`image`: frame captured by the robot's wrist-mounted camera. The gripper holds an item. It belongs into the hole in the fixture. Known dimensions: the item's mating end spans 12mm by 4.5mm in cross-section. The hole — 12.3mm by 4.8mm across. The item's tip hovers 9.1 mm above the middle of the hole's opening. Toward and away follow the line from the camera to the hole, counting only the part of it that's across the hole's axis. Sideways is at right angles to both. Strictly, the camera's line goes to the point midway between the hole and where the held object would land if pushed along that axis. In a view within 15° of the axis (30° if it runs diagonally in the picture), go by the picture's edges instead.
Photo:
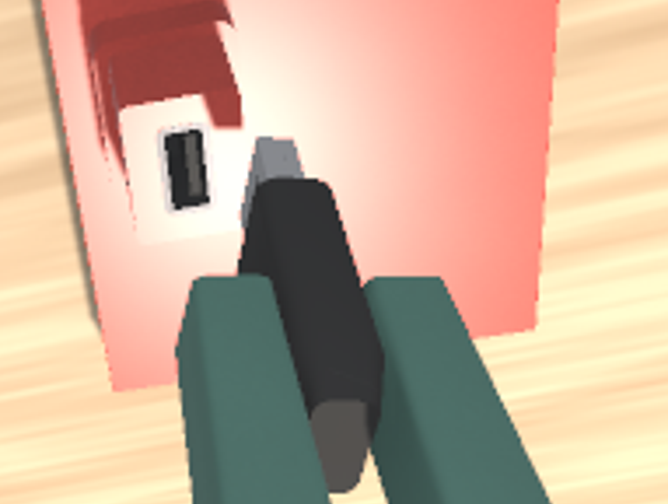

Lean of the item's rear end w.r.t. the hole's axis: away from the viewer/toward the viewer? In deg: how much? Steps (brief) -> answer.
If it were straight, the item would be seen about 38° from end-on
It's seen about 36° from end-on
Its rear end leans 38 - 36 = 2° toward the viewer, so its tip points away from the viewer
Final answer: toward, 2°
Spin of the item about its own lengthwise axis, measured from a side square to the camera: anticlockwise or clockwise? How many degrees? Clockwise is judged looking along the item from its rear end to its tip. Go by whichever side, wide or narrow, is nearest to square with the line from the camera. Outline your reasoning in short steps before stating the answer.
Across its tip, its midline runs from (247, 176) to (284, 178)
Square to the camera, that would run from (247, 182) to (284, 172)
So it's rolled about 21° clockwise
Final answer: clockwise, 21°
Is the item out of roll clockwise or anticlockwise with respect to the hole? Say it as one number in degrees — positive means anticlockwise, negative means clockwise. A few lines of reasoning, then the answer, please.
Across its tip, its midline runs from (247, 176) to (284, 178)
Matched to the hole, that would run from (246, 180) to (285, 174)
So it's rolled about 14° clockwise
Final answer: -14
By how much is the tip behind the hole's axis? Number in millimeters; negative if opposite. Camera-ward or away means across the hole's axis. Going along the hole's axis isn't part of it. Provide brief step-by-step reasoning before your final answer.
Tip at (265, 177), hole at (186, 170)
Gap along the axis ≈ 9.1 mm
Pushed straight in, it lands at (251, 135)
Its miss has a component of 14.8 px toward the viewer
Scale that way ≈ 6.28 px/mm
Offset = 14.8 / 6.28 = 2.4 mm
Final answer: -2.4
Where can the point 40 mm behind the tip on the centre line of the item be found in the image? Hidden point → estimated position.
(325, 407)
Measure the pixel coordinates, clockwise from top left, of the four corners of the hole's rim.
(163, 134), (201, 127), (209, 203), (173, 210)
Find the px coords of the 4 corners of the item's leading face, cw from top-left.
(255, 135), (294, 137), (275, 218), (238, 216)
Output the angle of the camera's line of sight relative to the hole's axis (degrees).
37°
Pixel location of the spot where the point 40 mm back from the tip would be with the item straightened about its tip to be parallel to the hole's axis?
(343, 412)
